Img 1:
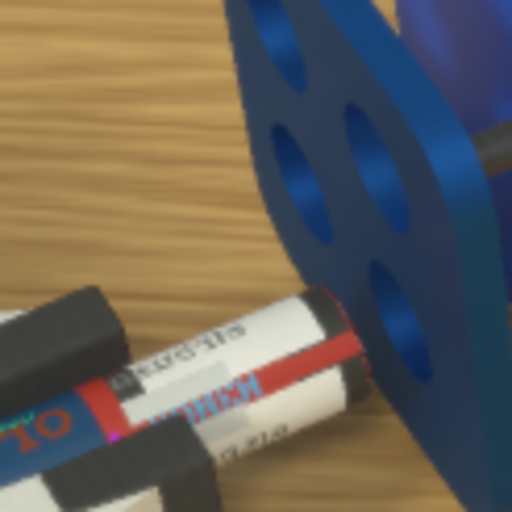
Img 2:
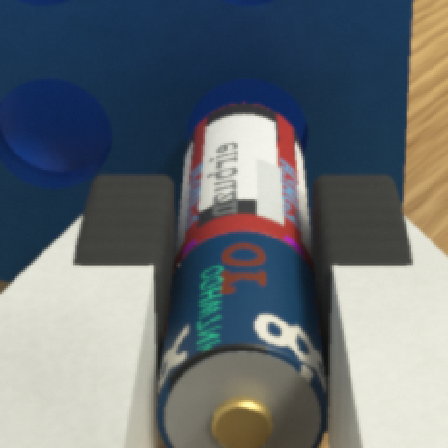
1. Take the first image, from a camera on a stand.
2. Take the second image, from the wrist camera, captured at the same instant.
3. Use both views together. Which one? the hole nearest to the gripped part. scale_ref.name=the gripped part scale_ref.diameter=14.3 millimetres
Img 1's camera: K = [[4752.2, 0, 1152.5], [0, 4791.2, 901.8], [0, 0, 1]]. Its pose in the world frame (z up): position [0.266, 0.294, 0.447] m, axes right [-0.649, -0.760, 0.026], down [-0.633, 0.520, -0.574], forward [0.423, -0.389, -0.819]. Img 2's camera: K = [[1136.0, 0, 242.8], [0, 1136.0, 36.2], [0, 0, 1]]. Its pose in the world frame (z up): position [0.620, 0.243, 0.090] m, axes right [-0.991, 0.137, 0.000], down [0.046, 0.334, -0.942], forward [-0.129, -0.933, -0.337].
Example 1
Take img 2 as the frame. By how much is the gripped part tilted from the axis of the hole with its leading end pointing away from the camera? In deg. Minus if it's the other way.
0
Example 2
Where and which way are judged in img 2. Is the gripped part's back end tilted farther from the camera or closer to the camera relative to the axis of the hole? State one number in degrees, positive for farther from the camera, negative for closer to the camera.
0
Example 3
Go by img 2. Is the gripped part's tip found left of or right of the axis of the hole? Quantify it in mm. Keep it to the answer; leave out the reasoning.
0.4 mm left
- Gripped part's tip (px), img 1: [345, 340]
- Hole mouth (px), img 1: [400, 322]
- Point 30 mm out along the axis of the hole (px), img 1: [167, 424]
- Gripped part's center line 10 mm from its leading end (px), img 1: [267, 374]
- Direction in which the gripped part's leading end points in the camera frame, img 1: [0.84, -0.43, 0.33]
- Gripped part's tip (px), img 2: [244, 155]
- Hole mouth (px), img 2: [247, 134]
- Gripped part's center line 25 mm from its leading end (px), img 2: [243, 260]
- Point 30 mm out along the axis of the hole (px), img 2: [248, 254]
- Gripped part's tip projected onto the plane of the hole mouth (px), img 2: [244, 132]
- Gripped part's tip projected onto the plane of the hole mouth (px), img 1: [398, 317]
